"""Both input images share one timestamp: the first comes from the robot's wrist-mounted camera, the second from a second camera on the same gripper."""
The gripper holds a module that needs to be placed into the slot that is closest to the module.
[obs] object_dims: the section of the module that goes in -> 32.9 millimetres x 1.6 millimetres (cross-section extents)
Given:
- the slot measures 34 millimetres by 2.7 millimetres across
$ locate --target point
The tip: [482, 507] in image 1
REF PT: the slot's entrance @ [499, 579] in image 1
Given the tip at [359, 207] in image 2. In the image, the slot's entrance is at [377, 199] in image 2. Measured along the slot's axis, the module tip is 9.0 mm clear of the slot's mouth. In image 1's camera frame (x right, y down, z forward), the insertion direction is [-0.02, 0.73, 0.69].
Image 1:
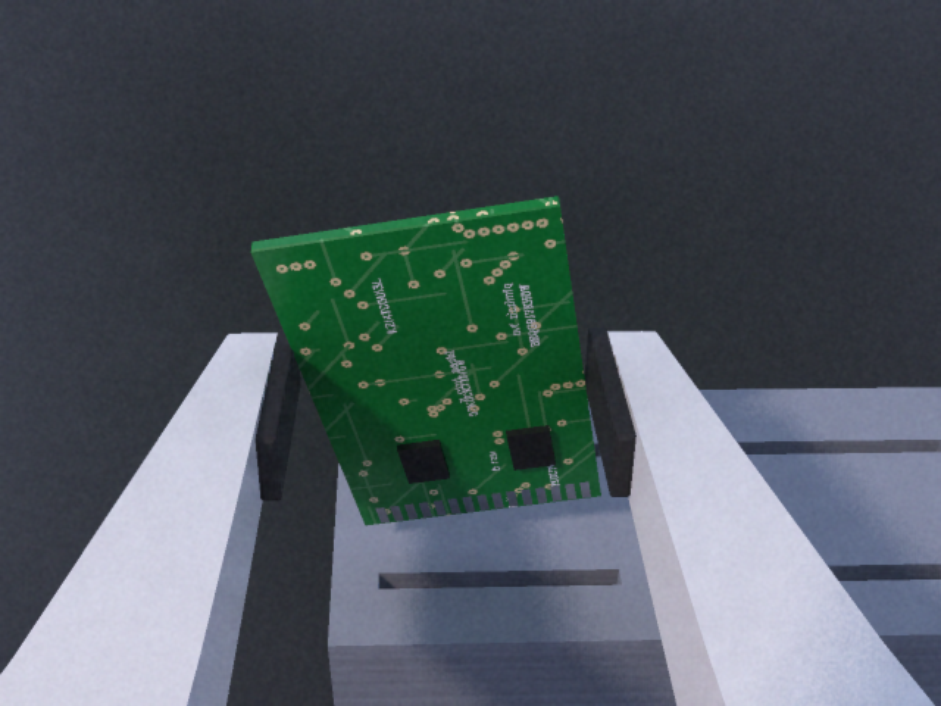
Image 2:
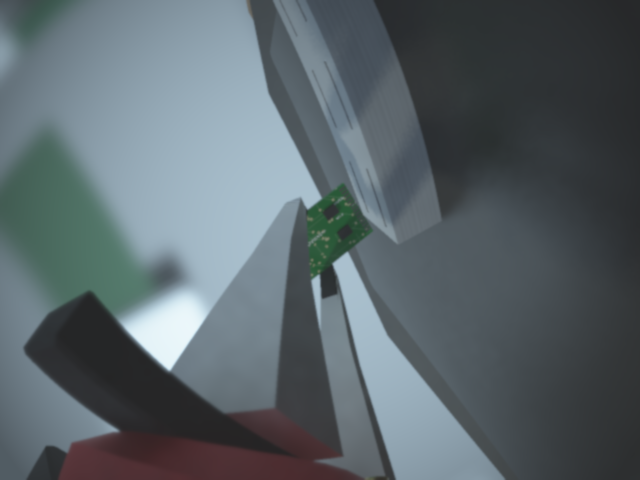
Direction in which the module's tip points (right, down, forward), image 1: [0.16, 0.65, 0.74]
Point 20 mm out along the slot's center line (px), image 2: [342, 216]
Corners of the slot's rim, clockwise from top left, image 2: [365, 168], [367, 169], [387, 227], [384, 226]
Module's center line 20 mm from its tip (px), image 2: [328, 231]
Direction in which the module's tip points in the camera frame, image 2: [0.78, -0.62, 0.03]
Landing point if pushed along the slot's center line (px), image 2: [373, 200]
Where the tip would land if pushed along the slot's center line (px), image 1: [480, 547]
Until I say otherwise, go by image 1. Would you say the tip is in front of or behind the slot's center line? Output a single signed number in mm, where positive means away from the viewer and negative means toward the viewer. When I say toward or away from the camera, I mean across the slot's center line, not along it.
+5.3
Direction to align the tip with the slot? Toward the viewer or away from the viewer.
Toward
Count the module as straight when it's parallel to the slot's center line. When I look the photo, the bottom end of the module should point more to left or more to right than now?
left
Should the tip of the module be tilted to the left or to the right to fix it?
The tip should be tilted to the left.
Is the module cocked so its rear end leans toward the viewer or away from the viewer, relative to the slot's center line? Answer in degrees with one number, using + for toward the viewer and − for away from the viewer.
+6
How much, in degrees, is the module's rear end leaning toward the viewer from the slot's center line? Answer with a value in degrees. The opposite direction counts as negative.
+6
